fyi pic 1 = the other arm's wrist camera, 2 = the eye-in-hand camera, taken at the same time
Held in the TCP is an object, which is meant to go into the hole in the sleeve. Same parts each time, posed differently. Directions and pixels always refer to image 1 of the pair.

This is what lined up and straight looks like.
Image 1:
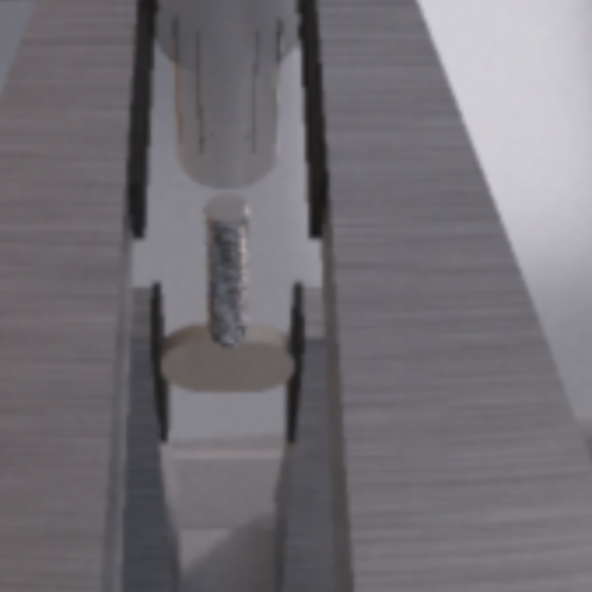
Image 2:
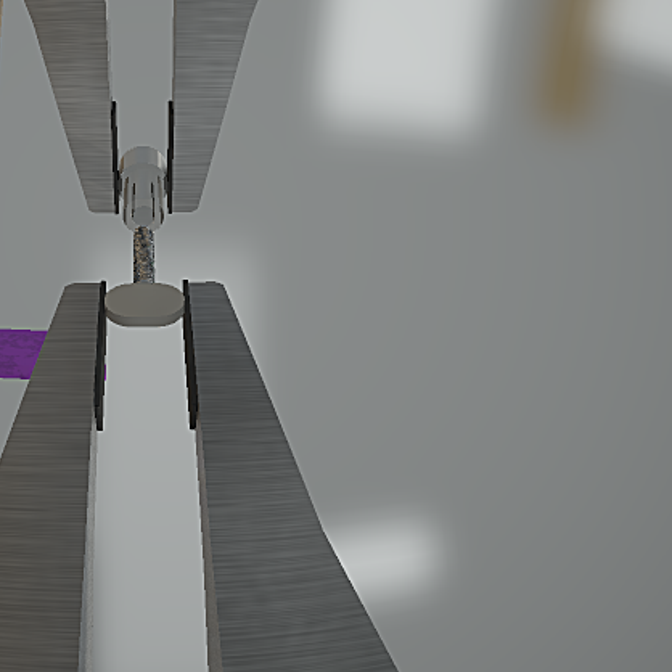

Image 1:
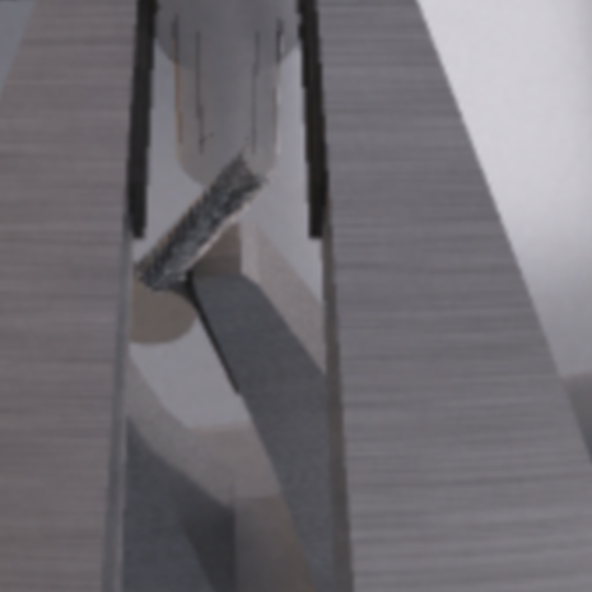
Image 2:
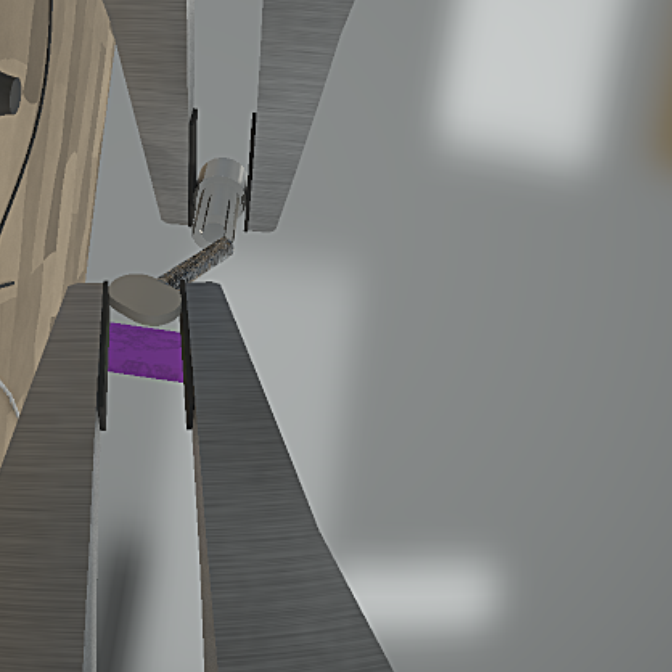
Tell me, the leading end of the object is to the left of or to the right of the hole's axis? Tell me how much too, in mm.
2.8 mm right
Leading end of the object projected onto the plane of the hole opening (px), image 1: [260, 142]
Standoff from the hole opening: 2.4 mm

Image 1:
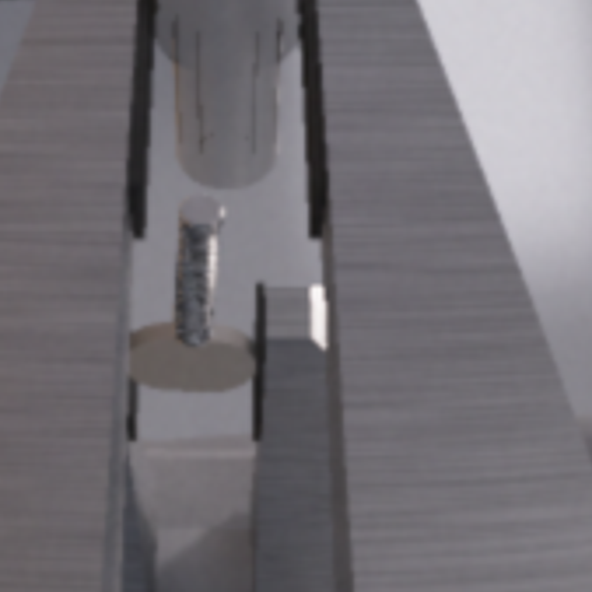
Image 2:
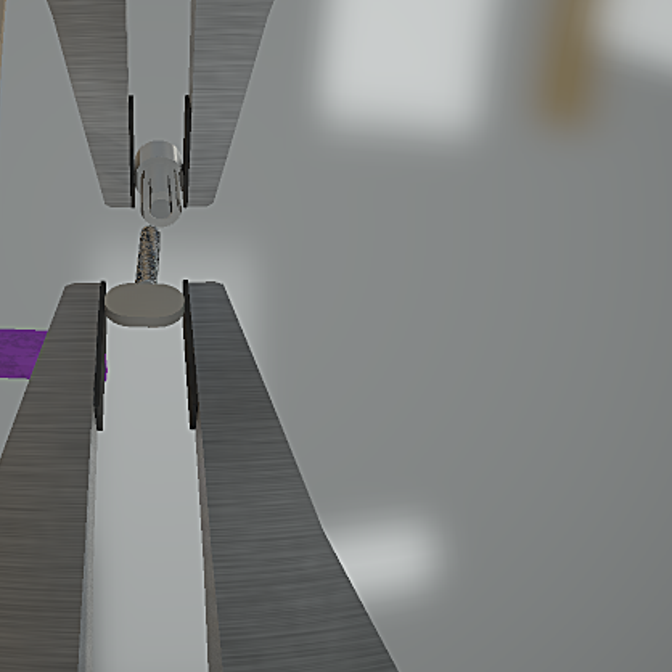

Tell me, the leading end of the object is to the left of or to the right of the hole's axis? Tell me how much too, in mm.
2.3 mm left
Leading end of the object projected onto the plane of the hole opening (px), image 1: [200, 145]
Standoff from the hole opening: 8.3 mm

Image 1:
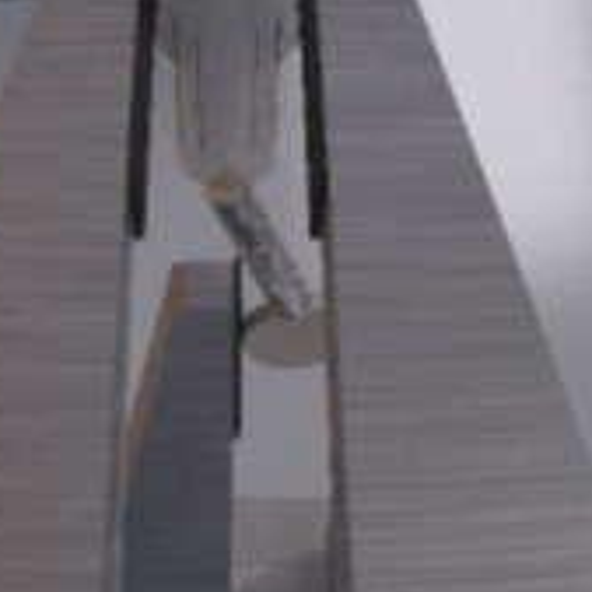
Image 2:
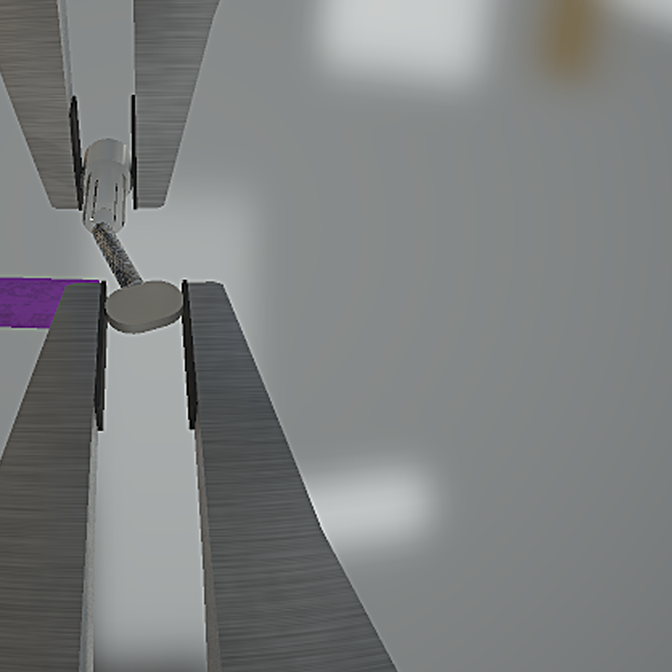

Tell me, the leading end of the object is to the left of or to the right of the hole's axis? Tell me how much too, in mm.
0.3 mm left
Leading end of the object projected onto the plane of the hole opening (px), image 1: [223, 154]
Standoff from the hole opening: 4.0 mm

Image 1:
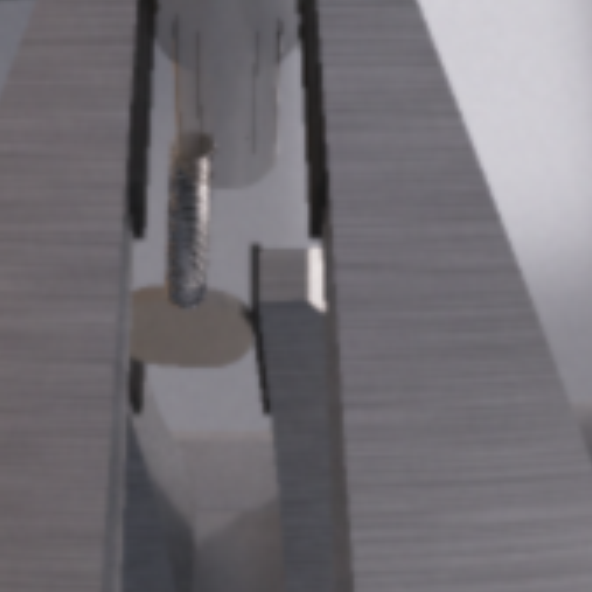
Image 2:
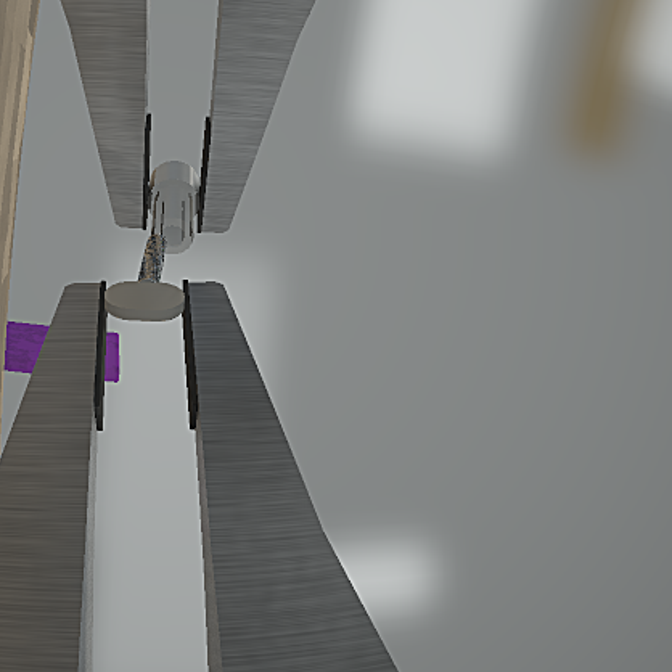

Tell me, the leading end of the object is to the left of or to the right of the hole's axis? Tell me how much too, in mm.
2.9 mm left
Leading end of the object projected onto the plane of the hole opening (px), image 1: [192, 140]
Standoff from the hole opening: 0.4 mm

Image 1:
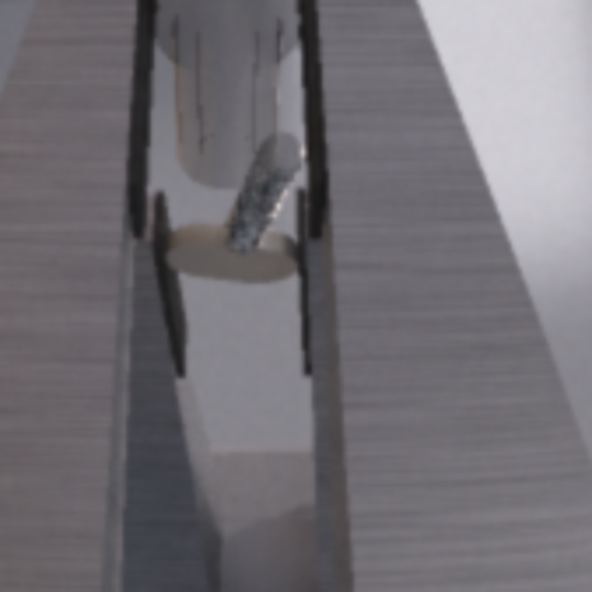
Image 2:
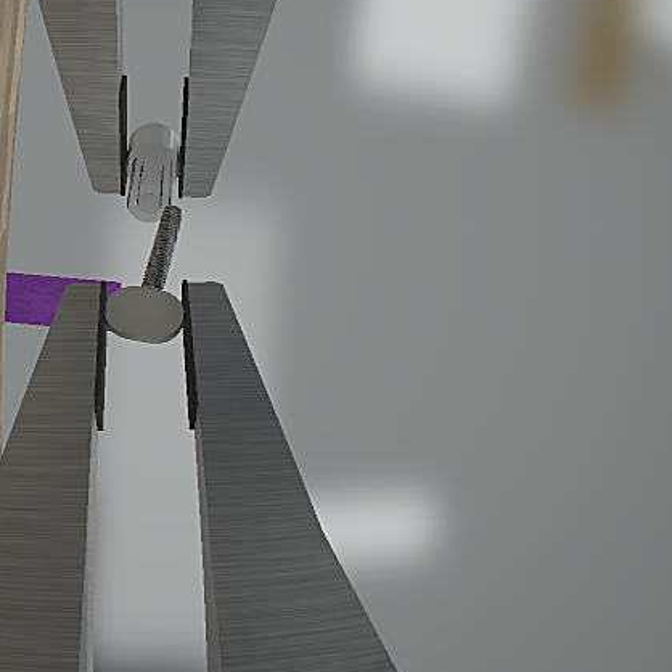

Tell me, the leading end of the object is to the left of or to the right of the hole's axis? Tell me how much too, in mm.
4.7 mm right
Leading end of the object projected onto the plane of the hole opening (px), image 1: [283, 144]
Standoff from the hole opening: 0.8 mm
